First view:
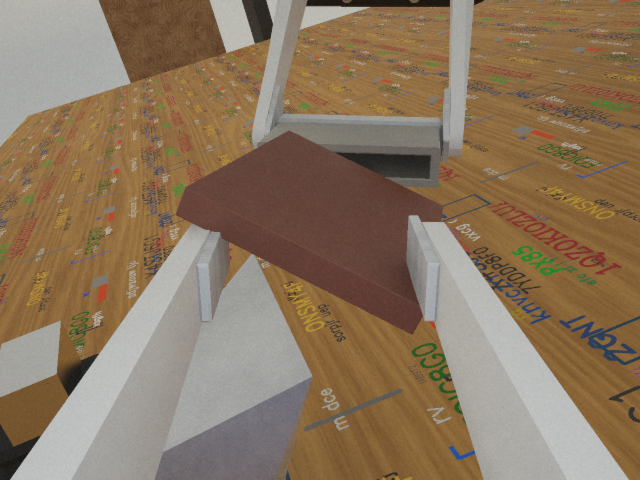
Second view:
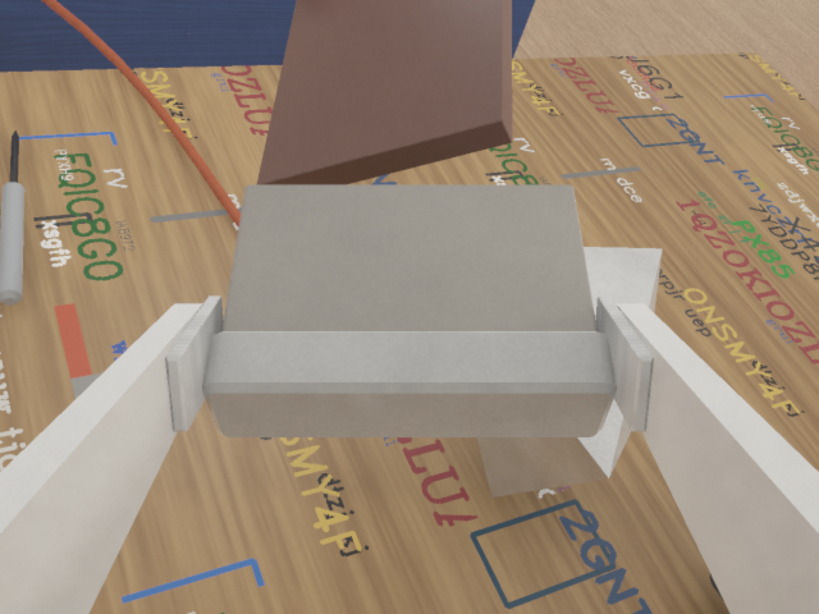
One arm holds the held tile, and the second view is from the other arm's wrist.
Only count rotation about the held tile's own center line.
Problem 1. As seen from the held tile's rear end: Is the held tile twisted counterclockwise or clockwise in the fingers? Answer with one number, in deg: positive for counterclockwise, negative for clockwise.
-24
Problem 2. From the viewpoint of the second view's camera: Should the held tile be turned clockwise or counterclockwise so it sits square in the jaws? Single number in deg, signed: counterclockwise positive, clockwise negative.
-24
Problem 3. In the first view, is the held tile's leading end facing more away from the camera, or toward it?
away
